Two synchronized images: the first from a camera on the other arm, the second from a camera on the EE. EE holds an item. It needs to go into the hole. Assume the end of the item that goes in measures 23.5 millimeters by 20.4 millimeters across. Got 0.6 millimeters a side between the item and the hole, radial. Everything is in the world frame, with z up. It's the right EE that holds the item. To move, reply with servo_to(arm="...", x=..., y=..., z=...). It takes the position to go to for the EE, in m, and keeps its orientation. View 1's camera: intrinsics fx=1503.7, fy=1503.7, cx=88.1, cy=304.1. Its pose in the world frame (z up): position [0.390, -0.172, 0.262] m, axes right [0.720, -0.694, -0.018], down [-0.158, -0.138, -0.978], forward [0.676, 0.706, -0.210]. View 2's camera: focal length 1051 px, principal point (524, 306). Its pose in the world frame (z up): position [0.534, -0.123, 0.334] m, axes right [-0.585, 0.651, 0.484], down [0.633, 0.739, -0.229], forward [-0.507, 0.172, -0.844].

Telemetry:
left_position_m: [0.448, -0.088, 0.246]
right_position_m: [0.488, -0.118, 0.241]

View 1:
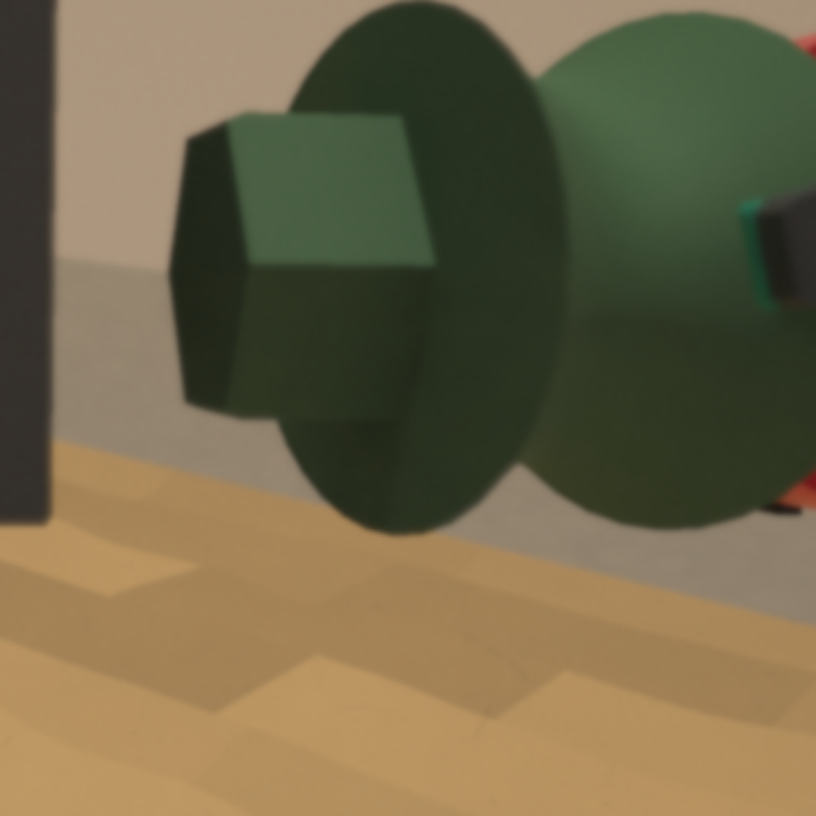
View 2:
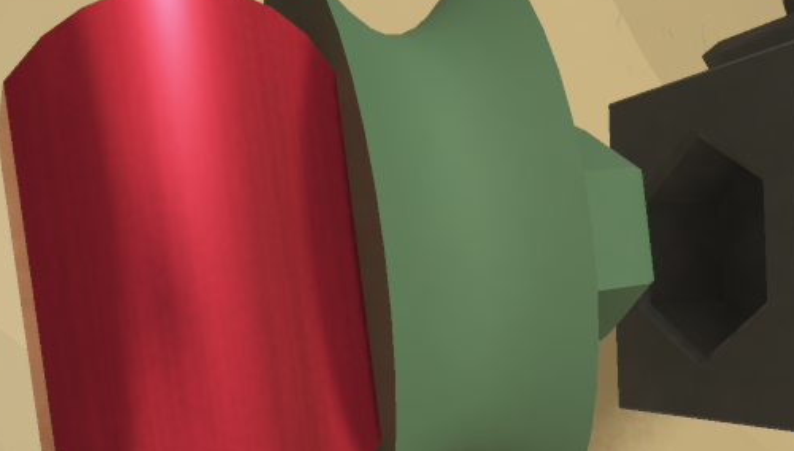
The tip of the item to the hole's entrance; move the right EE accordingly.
servo_to(arm="right", x=0.481, y=-0.109, z=0.243)
